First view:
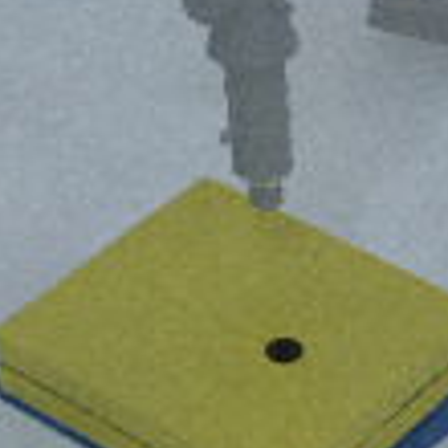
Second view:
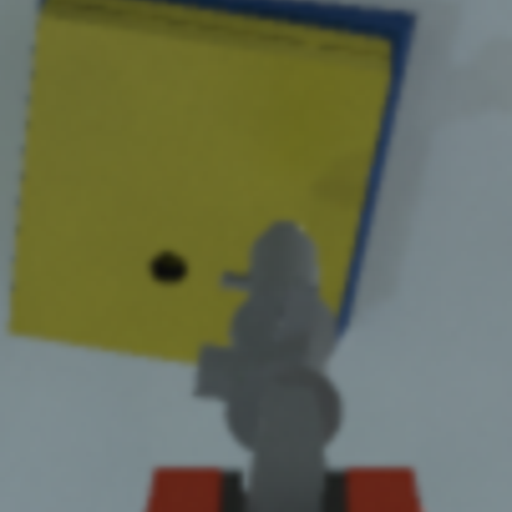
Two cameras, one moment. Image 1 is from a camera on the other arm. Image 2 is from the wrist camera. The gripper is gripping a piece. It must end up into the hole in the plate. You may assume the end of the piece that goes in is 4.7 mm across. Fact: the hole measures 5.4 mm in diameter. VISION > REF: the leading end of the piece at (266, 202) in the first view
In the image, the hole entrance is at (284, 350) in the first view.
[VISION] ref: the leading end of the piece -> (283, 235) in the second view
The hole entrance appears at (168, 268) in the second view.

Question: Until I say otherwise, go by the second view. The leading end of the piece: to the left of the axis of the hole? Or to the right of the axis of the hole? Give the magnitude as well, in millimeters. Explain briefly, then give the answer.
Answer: Leading end at (283, 235), hole at (168, 268)
Gap along the axis ≈ 10.3 mm
Pushed straight in, it lands at (286, 197)
Its miss has a component of 107.2 px to the right
Scale that way ≈ 7.36 px/mm
Offset = 107.2 / 7.36 = 14.6 mm
Answer: Right, 14.6 mm
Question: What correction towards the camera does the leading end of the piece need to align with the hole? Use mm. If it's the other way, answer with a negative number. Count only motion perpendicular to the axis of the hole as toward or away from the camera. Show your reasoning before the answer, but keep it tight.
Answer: The second view: leading end at (283, 235), hole at (168, 268)
The first view: leading end at (266, 202), hole at (284, 350)
Let g be the gap along the axis, d the offset away from the second view's camera, and s the offset to the right in the second view
s ≈ 14.6 mm
In the second view it looks -6.9 mm out along the axis: 0.53 g + 0.85 d - 0.05 s = -6.9
In the first view it looks 21.0 mm out along the axis: 0.75 g - 0.41 d + 0.53 s = 21.0
Solving: g = 10.2 mm, d = -13.6 mm
Answer: -13.6
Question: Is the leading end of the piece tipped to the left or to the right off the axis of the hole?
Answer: Left
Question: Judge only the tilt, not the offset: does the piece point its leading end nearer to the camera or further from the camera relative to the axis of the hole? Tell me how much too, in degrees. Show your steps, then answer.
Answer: Leading end at (283, 235)
50 mm back along its center line: (283, 459)
If it were straight, that would be at (265, 483)
The difference has a component of 25.2 px nearer to the camera
At about 7.66 px/mm, that's 25.2 / 7.66 = 3.3 mm
Its back end leans asin(3.3 / 50) = 4° that way, so its leading end points further from the camera
Answer: Further, 4°
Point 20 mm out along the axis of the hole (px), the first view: (281, 235)
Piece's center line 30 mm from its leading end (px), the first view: (249, 14)
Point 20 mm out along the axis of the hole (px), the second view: (152, 349)
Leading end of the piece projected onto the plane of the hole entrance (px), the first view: (268, 259)
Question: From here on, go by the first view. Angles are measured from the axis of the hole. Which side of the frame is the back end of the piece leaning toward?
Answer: Left
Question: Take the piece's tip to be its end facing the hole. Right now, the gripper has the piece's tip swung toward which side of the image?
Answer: Right
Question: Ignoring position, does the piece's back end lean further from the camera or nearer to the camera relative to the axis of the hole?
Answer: Further
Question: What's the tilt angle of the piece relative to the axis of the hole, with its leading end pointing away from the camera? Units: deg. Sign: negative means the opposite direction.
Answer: -4
